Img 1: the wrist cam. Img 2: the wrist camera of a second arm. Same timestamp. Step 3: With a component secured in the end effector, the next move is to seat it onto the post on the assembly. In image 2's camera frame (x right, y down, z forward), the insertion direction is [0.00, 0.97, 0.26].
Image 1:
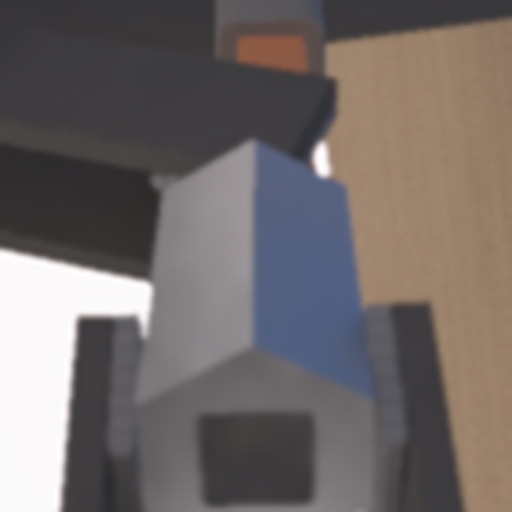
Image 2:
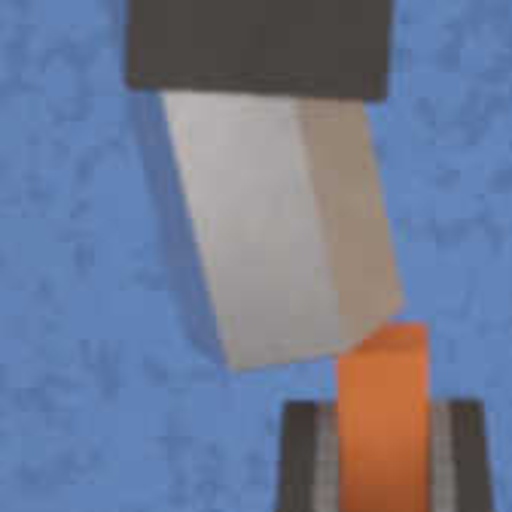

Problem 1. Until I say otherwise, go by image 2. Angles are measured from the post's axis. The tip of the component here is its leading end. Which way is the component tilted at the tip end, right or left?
Right
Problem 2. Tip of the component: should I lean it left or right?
Left.
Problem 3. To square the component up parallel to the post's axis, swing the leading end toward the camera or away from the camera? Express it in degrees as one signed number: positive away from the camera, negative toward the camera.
-0.8
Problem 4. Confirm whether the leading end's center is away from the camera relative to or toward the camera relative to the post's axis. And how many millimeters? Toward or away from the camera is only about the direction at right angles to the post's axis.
toward, 2.8 mm
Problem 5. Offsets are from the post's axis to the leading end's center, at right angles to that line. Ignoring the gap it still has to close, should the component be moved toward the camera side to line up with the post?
No
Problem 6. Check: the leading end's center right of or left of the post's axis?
left
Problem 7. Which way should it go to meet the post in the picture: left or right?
Right
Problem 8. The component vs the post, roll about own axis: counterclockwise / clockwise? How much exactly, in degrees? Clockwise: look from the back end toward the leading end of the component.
0.0°
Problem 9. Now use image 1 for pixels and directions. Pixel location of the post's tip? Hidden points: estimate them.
(285, 283)
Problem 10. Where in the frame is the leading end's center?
(256, 234)
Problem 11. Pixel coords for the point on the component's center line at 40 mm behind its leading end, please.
(256, 446)
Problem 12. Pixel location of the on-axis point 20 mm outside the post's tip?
(293, 404)
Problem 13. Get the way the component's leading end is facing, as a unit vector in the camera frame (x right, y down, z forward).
[-0.02, -0.40, 0.92]
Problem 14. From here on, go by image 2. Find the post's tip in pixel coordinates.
(381, 337)
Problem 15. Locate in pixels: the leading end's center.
(295, 328)
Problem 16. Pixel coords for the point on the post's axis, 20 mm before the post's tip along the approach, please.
(379, 150)
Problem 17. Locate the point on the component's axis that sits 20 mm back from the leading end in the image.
(252, 140)
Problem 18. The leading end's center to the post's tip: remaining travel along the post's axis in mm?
2.1 mm
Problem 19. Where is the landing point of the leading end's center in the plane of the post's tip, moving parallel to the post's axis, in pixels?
(296, 348)
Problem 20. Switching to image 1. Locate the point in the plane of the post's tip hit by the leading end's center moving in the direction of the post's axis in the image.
(256, 222)
